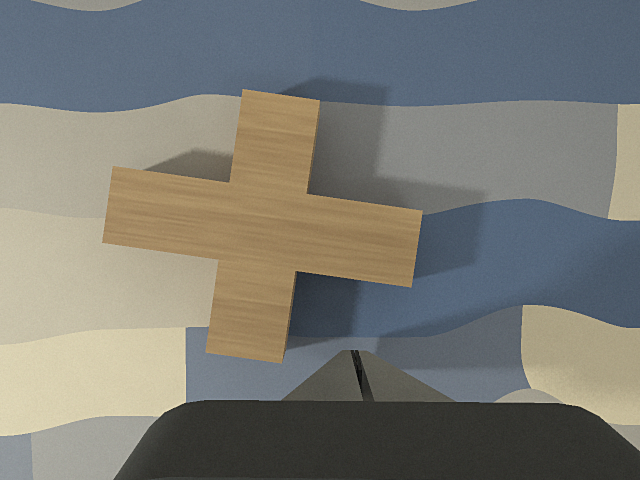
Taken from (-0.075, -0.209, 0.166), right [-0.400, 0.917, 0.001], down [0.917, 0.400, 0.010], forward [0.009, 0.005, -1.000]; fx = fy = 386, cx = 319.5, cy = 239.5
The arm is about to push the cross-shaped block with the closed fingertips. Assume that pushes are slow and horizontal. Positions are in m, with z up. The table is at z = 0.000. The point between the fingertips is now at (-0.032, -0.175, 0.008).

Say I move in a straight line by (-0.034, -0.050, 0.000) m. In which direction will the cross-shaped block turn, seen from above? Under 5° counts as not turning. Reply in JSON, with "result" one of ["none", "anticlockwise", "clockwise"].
{"result": "none"}
